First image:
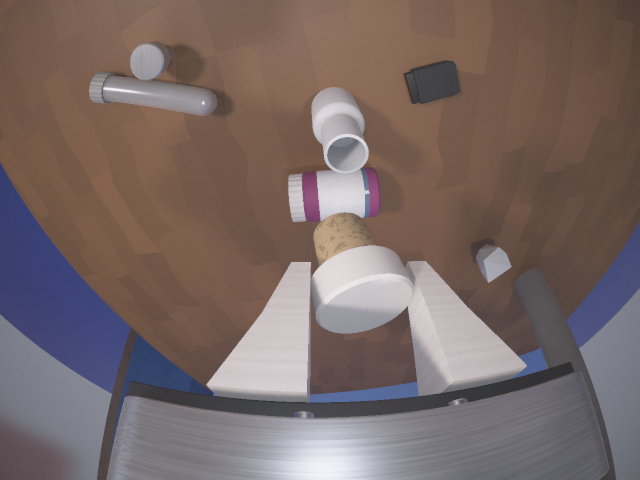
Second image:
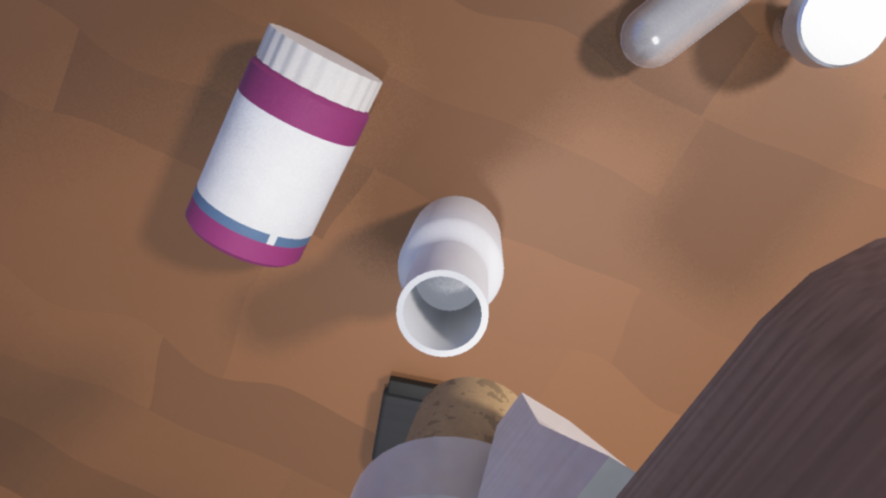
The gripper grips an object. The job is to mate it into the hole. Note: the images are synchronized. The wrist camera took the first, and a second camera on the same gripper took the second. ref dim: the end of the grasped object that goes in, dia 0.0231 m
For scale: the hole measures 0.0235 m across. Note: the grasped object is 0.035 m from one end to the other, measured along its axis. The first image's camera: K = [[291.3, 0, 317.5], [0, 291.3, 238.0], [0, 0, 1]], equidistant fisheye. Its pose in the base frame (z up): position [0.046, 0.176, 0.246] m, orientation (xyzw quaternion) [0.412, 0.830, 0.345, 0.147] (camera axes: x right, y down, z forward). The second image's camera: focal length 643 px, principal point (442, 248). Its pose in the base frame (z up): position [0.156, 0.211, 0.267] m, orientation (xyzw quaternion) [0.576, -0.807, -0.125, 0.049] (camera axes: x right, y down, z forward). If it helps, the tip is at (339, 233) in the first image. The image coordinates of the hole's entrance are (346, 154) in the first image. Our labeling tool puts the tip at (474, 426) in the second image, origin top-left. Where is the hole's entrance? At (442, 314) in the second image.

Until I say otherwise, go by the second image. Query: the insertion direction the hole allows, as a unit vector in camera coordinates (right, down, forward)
[0.06, -0.26, 0.96]

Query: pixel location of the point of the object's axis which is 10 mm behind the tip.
(467, 464)

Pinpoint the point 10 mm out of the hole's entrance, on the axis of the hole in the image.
(439, 326)

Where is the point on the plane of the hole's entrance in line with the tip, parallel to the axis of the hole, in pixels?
(478, 291)

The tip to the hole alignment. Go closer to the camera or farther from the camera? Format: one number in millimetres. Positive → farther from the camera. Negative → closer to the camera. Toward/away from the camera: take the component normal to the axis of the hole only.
8.2

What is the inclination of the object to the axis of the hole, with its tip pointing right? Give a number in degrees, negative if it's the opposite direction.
4

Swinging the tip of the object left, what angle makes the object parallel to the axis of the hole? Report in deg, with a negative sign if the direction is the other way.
4

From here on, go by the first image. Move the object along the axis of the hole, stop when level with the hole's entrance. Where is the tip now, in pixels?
(327, 147)

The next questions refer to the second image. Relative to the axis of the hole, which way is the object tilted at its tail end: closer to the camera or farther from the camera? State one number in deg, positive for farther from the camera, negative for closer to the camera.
8

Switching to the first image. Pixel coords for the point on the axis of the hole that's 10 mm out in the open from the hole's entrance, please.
(348, 162)

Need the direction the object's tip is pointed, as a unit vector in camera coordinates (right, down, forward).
[-0.19, -0.68, 0.70]

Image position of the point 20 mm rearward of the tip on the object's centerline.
(354, 272)
